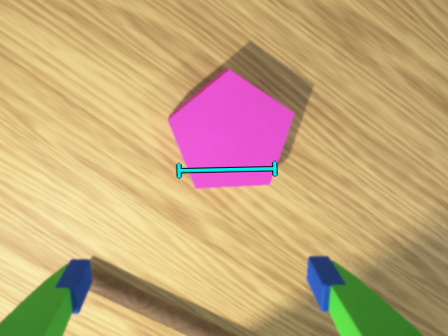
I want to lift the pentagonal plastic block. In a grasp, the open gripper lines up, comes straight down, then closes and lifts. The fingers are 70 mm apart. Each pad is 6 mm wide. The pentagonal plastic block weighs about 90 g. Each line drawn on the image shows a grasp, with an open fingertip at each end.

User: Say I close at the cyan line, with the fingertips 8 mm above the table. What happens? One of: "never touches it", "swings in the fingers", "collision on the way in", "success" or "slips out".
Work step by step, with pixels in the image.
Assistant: Open fingertips: (179, 170) and (274, 168)
Way in: clear.
The fingers overlap it by 13 mm from their tips.
Width at the pads: 60 mm
Once gripped, the pads press on it about 20° from head-on.
Weight: about 90 g
Center of mass: (229, 133), 27 mm horizontally from the middle of where it's gripped
The pads can hold that.
Answer: success
